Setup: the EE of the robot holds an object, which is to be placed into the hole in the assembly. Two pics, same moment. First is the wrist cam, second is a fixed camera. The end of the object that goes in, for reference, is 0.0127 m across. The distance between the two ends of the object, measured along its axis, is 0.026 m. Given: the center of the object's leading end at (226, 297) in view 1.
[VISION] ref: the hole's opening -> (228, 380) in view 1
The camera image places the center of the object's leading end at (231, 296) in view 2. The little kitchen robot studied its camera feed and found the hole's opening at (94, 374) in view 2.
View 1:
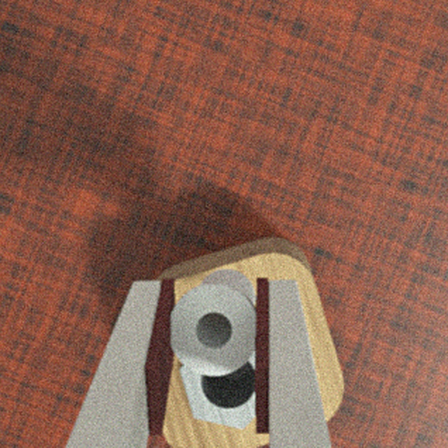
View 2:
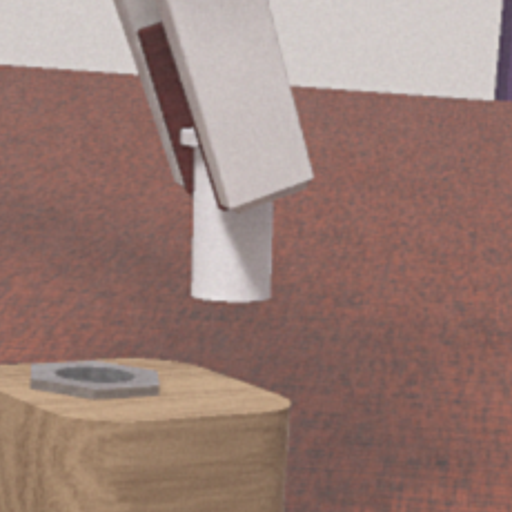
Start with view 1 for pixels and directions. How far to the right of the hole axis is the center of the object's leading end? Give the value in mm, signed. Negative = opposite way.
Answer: 0.0
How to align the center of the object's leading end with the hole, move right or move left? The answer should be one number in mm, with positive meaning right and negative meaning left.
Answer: 0.0
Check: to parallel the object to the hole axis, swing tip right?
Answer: no
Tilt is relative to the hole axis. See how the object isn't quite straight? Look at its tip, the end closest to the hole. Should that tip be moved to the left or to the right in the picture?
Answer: Left
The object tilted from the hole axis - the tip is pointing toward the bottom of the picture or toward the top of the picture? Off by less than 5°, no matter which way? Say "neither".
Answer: neither
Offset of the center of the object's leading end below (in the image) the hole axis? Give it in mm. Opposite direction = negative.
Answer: -22.0
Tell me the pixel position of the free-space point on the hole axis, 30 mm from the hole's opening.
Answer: (222, 426)
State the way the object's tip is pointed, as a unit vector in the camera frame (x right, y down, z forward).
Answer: [0.01, -0.01, 1.00]
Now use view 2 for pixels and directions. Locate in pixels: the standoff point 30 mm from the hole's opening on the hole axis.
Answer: (104, 187)
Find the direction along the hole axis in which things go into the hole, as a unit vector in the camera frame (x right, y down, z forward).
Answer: [-0.07, 0.97, 0.23]
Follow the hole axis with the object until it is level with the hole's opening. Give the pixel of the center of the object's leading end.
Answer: (225, 375)
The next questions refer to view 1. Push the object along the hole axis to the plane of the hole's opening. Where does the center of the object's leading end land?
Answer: (228, 286)
